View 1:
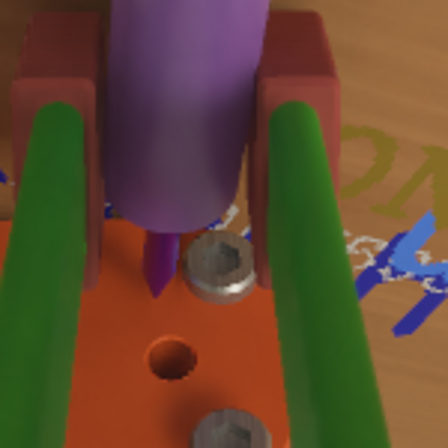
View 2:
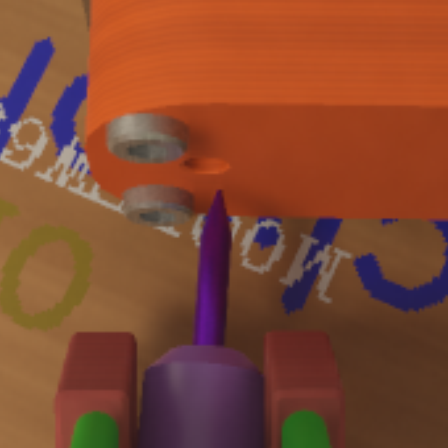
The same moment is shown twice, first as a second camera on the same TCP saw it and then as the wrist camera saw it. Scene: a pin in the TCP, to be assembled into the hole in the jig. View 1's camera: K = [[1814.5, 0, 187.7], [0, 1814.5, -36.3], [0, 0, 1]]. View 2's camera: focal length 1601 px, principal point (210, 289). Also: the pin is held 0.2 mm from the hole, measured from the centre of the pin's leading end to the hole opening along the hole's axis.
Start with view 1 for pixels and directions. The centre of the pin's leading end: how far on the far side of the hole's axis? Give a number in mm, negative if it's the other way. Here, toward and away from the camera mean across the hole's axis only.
5.7

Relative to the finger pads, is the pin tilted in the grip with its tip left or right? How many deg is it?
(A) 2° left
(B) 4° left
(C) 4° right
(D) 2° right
B

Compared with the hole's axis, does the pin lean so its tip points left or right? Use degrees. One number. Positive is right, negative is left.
-3

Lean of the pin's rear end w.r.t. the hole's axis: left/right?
right
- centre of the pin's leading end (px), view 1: (155, 296)
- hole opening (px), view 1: (171, 358)
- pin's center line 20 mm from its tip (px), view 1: (172, 150)
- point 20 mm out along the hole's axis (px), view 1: (177, 209)
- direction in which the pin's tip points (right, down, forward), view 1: [-0.08, 0.68, 0.73]
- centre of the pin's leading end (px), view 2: (219, 190)
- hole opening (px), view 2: (205, 165)
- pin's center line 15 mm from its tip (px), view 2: (207, 356)
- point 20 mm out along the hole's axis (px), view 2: (199, 399)
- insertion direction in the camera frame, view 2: [0.02, -0.96, 0.26]
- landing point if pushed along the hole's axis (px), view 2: (219, 188)
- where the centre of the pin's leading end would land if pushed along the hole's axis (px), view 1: (155, 297)

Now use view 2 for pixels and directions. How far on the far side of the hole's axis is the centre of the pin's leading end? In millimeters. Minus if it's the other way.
5.7

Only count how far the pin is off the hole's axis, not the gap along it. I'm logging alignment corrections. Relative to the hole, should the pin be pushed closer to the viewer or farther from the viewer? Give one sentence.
It should be pushed closer to the viewer.
